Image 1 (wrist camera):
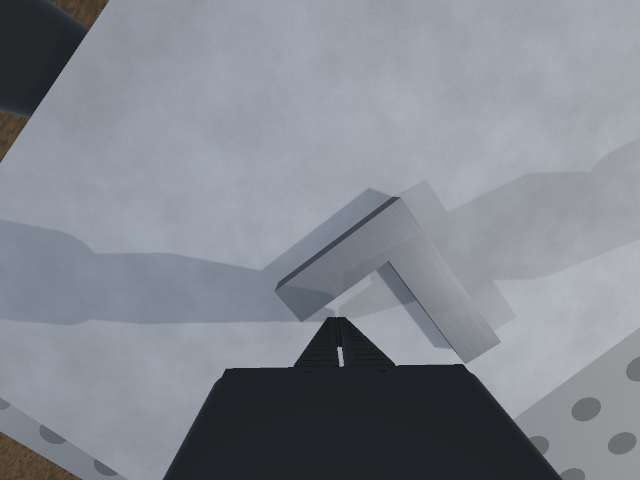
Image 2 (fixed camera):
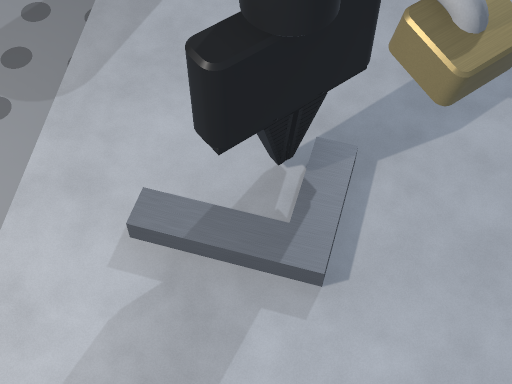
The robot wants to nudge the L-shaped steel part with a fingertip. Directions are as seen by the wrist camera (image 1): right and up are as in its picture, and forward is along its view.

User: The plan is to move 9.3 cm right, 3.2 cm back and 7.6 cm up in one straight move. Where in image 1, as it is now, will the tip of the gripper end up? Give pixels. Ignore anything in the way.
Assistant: [504, 207]

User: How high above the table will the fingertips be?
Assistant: 2.2 cm

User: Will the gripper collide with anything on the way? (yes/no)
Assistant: yes

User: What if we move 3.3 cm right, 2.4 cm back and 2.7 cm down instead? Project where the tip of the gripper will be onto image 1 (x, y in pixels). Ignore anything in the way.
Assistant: [394, 381]

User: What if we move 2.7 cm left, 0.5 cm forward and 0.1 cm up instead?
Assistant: [297, 319]
